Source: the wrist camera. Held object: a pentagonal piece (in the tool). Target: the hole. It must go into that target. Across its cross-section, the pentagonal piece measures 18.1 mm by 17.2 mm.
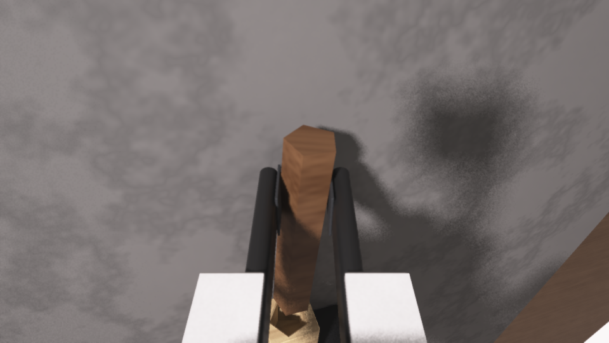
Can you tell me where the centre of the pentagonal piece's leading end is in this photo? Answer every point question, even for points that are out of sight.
[292, 299]
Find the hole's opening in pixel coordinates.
[289, 315]
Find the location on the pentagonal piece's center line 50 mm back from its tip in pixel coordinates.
[300, 232]
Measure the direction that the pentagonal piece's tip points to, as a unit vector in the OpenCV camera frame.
[-0.09, 0.77, 0.63]
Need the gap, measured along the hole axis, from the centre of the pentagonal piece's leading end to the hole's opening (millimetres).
10 mm
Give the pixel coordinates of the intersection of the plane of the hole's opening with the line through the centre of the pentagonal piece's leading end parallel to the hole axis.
[291, 309]
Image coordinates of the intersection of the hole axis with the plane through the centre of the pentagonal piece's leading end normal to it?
[289, 305]
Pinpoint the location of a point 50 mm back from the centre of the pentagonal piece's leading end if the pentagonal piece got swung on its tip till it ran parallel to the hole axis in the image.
[295, 232]
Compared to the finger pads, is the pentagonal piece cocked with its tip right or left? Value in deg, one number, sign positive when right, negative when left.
-5
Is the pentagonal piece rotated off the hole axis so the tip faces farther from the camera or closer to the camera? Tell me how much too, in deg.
0°
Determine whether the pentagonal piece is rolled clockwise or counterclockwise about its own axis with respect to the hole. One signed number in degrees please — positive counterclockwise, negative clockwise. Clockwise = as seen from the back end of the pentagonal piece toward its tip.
-19
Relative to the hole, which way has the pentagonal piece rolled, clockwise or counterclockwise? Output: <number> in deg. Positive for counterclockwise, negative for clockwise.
-19
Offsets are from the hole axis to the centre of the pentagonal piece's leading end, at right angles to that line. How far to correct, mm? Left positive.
1 mm
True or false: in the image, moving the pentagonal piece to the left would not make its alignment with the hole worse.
True
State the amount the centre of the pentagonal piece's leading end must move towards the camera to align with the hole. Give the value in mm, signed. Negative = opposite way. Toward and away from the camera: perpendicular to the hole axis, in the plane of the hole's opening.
+3
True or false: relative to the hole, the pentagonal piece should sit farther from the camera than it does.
False
